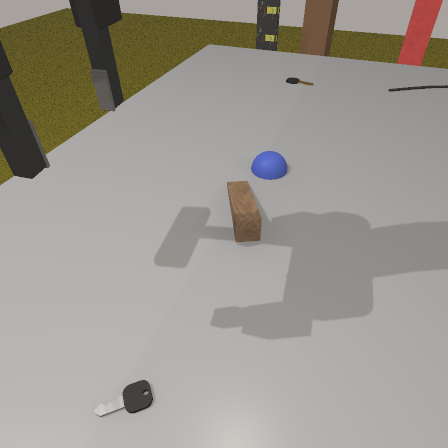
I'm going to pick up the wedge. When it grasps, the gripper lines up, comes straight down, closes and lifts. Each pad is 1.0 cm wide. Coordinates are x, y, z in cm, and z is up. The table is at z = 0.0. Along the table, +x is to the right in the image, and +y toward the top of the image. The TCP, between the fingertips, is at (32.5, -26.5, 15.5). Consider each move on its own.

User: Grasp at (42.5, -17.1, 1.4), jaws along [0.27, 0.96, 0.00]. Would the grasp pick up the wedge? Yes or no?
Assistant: No

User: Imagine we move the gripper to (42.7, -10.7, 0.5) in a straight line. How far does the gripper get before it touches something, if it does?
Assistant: About 22.8 cm

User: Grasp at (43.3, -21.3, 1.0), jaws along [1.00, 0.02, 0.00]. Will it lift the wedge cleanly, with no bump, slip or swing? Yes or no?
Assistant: No

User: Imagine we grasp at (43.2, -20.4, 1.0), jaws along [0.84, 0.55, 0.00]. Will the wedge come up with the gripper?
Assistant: No.

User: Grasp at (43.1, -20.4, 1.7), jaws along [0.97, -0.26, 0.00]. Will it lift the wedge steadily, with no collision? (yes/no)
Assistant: no

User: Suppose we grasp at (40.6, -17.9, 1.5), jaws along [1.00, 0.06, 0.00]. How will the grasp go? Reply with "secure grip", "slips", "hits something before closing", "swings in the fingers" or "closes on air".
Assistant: hits something before closing

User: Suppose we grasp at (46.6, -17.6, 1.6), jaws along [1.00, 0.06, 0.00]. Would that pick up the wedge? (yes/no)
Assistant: no
